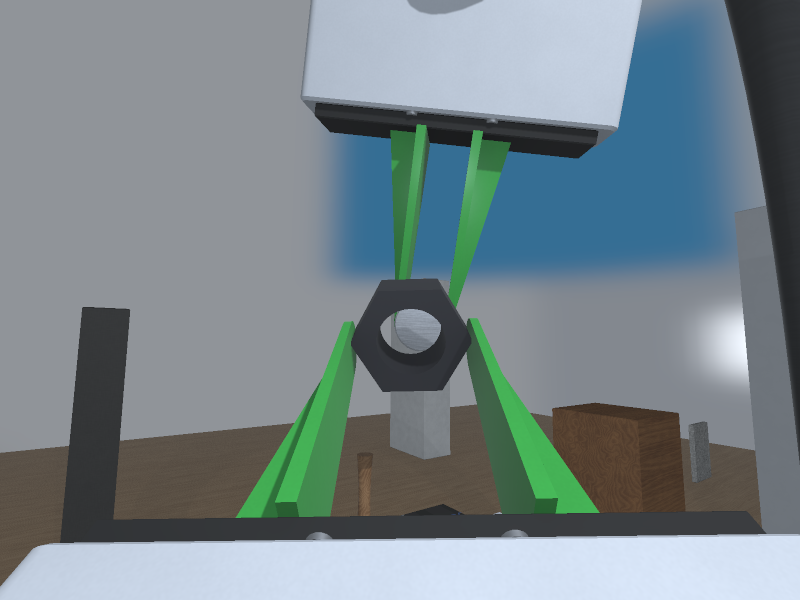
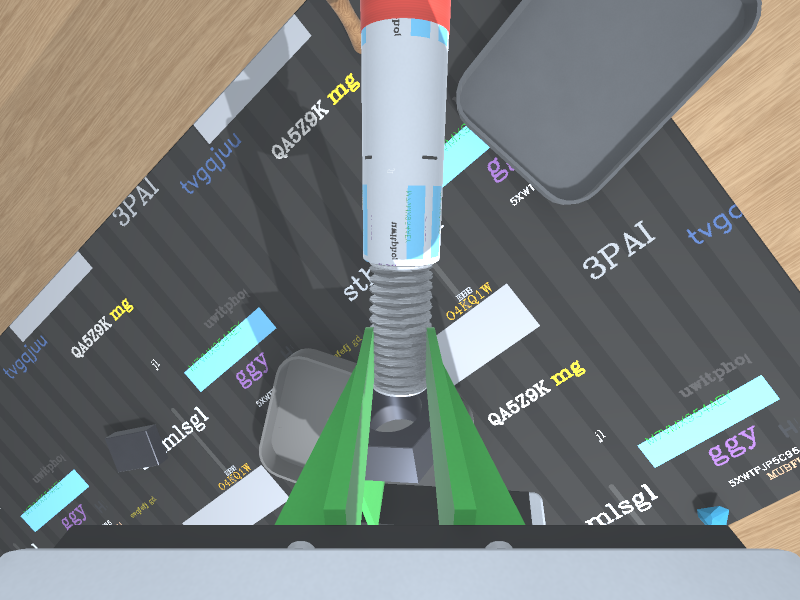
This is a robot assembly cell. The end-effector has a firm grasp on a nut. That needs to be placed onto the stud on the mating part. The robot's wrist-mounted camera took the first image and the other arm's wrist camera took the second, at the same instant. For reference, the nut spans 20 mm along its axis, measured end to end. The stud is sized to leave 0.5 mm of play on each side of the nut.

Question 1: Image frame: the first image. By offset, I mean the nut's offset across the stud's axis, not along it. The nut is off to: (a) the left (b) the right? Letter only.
a
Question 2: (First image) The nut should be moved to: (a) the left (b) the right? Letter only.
b
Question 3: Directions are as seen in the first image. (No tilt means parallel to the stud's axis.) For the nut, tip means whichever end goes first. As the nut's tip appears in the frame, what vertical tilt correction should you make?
Tip tilted down
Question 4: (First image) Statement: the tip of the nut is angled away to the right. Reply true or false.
false
